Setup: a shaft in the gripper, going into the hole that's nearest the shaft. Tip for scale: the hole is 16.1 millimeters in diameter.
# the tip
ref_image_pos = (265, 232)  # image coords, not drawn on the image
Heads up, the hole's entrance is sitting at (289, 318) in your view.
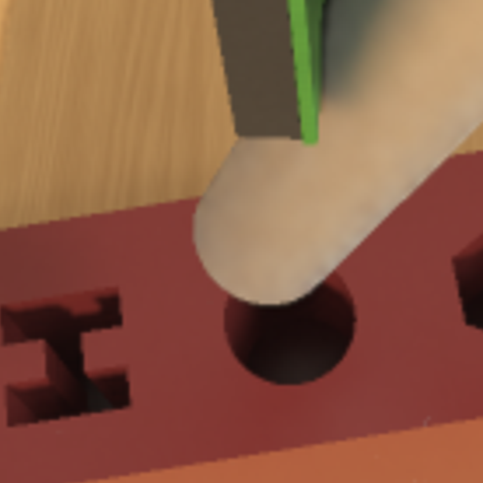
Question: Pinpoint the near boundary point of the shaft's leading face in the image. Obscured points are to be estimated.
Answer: (279, 303)

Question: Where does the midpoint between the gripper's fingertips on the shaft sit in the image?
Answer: (463, 43)

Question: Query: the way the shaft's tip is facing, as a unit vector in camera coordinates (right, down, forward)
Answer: [-0.21, 0.43, 0.88]

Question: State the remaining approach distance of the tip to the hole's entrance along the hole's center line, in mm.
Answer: 29.1 mm

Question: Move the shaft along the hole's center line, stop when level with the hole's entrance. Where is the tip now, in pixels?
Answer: (283, 308)

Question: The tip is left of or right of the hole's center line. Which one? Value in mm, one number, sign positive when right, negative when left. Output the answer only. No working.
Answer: -0.5

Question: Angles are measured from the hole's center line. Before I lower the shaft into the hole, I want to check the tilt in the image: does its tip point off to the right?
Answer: No

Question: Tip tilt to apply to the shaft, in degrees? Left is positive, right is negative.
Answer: -16°

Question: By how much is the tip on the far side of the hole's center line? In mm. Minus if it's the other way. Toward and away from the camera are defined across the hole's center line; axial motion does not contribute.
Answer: 1.4

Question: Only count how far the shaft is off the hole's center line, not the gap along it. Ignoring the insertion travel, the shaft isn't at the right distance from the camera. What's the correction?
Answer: Bring it closer to the camera.

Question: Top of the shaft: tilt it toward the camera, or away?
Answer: Away

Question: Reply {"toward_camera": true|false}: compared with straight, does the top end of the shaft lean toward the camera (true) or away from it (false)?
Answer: {"toward_camera": true}
